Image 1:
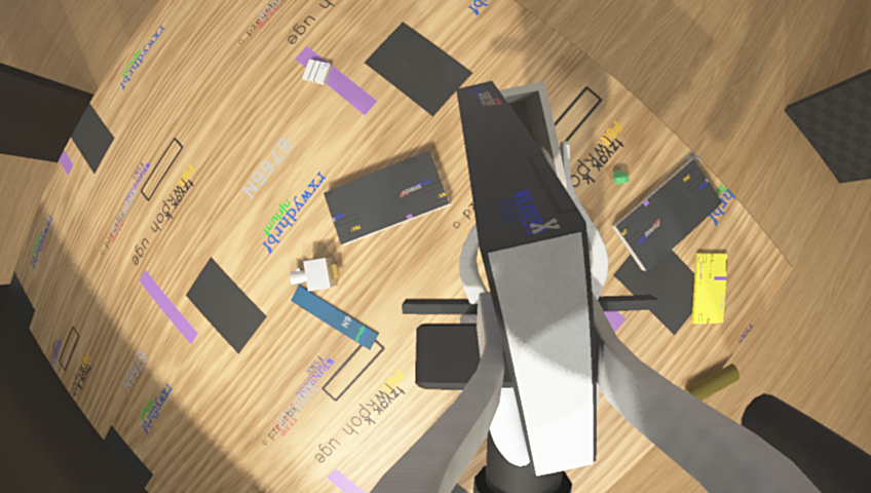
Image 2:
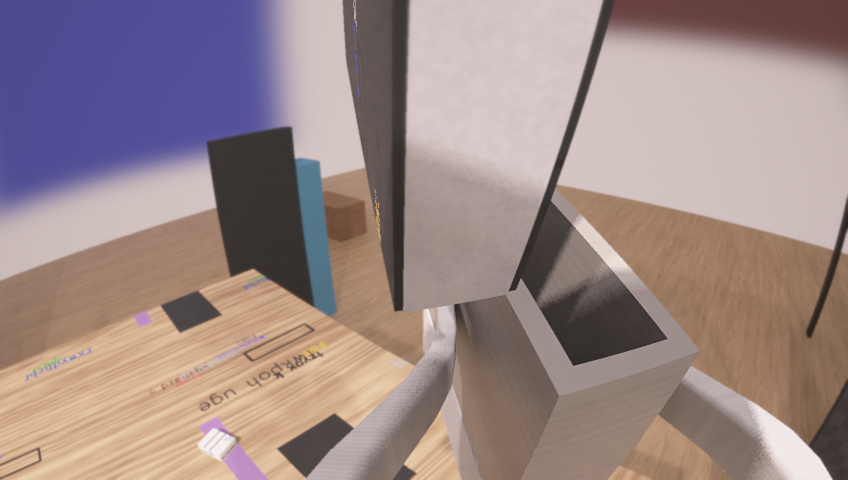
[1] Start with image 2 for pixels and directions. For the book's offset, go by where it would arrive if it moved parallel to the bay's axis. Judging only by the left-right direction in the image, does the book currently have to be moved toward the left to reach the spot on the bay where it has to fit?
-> No

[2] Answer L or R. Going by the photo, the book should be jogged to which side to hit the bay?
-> R

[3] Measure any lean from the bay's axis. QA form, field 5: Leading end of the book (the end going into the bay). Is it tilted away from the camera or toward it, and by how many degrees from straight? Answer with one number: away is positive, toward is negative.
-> 16°

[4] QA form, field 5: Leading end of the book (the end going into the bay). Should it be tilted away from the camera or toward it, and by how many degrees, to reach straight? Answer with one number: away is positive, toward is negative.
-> -16°

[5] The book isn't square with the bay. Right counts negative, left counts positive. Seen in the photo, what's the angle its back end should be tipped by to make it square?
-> 4°

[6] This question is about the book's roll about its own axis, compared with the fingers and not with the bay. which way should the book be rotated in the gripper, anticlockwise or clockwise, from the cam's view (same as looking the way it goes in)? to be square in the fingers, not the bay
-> clockwise
